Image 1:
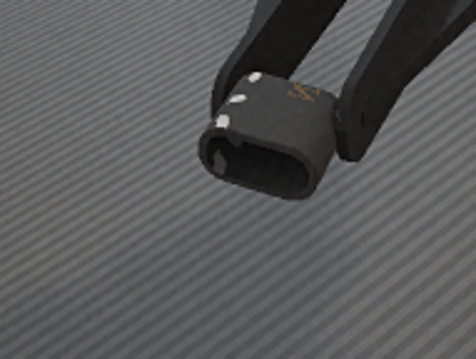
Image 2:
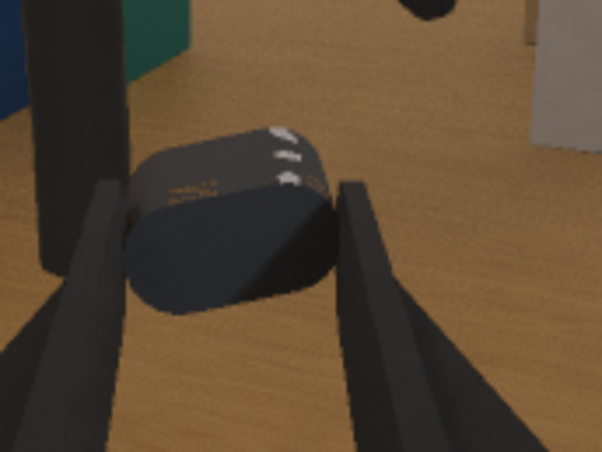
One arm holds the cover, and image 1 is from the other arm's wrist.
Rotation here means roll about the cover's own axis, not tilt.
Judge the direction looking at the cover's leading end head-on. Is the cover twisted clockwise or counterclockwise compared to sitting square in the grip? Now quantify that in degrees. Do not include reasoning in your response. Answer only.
clockwise, 12°
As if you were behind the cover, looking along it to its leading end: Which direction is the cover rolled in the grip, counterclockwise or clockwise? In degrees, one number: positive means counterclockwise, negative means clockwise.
+12
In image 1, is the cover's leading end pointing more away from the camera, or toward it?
toward
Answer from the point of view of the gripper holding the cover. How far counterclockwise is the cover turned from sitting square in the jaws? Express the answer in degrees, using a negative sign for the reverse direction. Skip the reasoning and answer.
+12
